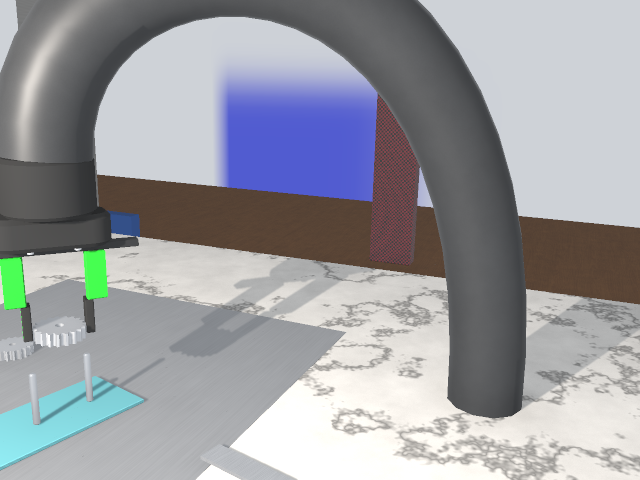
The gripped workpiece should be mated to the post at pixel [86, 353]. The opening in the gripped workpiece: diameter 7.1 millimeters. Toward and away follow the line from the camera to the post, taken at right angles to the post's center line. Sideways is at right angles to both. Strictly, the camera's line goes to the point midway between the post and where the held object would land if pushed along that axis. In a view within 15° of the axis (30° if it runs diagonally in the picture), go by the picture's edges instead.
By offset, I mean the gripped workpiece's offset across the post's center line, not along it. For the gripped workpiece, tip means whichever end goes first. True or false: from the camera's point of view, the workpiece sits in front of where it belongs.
True

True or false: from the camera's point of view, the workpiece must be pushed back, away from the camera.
True

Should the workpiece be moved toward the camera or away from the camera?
away from the camera

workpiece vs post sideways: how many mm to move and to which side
20.0 mm, right
